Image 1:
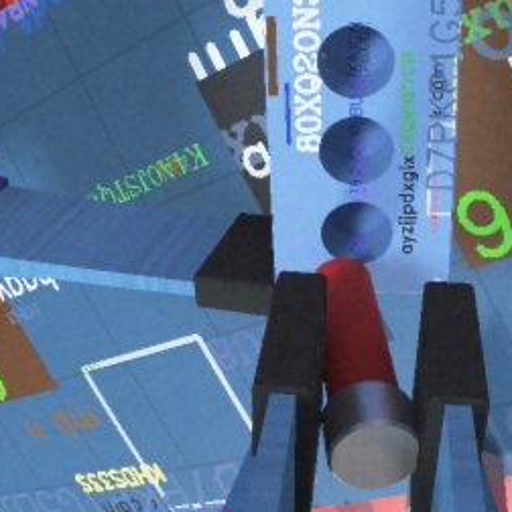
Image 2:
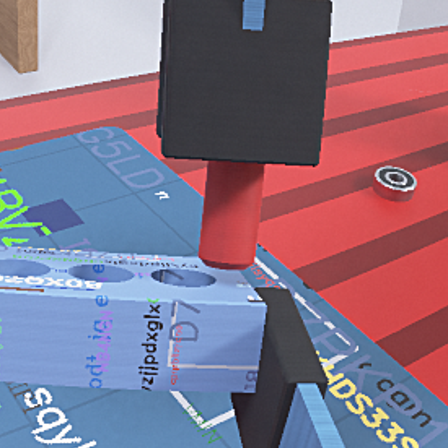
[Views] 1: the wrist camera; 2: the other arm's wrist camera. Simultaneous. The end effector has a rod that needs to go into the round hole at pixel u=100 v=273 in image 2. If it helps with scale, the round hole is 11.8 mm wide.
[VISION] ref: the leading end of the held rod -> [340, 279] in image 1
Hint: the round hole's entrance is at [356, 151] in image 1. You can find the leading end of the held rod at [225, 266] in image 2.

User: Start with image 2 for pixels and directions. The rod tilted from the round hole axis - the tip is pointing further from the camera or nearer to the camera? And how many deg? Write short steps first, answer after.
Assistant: Tip at [225, 266]
10 mm back along its center line: [231, 210]
If it were straight, that would be at [231, 210]
The difference has a component of 1.1 px further from the camera
At about 1.1 px/mm, that's 1.1 / 1.1 = 1.0 mm
Its tail end leans asin(1.0 / 10) = 6° that way, so its tip points nearer to the camera
Answer: 6° nearer
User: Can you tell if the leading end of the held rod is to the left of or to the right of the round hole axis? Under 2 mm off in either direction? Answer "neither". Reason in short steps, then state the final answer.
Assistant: Tip at [225, 266], round hole at [100, 273]
Gap along the axis ≈ 3.1 mm
Pushed straight in, it lands at [223, 283]
Its miss has a component of 123.7 px to the right
Scale that way ≈ 5.69 px/mm
Offset = 123.7 / 5.69 = 21.7 mm
Answer: Right
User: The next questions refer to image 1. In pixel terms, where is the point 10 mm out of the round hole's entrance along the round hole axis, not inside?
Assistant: [357, 178]
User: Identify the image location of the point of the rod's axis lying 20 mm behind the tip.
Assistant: [354, 353]
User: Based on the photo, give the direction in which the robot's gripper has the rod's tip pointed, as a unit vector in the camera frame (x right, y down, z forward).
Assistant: [-0.16, -0.42, 0.89]
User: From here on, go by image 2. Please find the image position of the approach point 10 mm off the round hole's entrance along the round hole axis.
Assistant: [104, 218]
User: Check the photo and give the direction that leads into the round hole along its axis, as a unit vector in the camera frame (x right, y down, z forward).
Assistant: [-0.07, 0.99, 0.12]
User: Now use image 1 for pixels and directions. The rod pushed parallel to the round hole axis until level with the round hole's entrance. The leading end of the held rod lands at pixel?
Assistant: [340, 269]
